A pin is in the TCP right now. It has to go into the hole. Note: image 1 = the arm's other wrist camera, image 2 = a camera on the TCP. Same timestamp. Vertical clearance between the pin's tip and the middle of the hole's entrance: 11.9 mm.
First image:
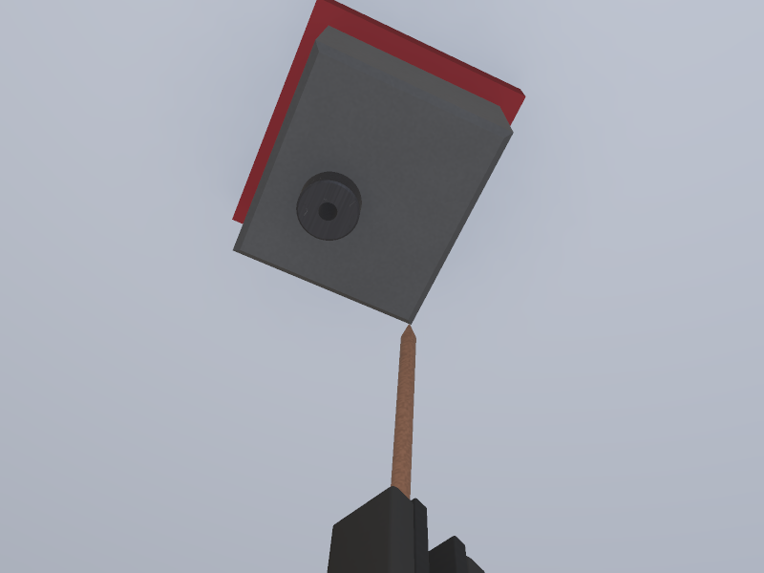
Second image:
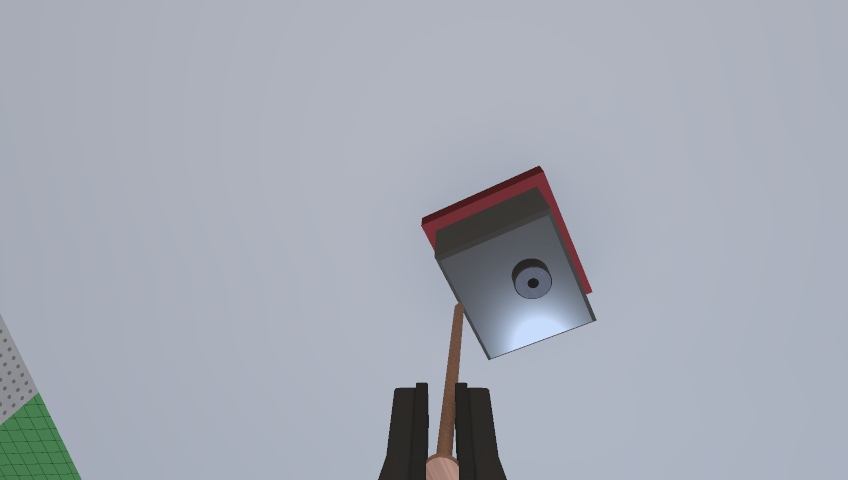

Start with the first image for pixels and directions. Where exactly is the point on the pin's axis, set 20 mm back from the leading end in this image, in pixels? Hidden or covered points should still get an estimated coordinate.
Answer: (405, 395)

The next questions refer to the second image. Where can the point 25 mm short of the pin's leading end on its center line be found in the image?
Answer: (455, 343)

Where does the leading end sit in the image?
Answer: (459, 302)

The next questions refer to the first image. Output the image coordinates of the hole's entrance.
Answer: (327, 211)

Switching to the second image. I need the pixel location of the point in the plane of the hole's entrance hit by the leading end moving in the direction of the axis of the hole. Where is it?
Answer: (458, 283)

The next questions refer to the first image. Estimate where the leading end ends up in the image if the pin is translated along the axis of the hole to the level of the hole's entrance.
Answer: (409, 297)

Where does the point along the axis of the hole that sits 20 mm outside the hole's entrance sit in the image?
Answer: (315, 251)

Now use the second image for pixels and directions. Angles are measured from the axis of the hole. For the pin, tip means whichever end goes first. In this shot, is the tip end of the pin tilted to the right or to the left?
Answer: It's tilted to the right.

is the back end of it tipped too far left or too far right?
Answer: left

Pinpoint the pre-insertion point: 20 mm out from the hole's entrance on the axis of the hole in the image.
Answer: (545, 316)

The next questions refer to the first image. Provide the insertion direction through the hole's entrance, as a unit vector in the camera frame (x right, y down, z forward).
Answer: [0.03, -0.42, 0.90]

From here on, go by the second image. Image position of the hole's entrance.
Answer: (533, 283)

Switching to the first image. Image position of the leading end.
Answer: (409, 325)

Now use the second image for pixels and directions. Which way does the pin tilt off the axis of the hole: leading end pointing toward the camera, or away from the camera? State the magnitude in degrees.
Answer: 6 deg away

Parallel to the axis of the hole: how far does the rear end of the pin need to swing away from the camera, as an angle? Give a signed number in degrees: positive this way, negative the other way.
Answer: 6

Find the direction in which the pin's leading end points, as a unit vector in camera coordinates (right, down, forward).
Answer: [0.11, -0.29, 0.95]

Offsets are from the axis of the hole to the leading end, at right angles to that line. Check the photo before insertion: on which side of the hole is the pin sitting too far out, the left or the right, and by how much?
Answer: The left, 23.3 mm

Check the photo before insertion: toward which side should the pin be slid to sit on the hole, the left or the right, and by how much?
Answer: The right, 23.3 mm

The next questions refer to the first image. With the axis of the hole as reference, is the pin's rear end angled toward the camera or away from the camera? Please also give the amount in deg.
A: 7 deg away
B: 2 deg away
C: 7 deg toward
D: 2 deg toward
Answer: A

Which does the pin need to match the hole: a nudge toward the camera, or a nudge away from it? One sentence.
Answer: It needs a nudge toward the camera.

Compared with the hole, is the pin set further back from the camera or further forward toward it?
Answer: Further back
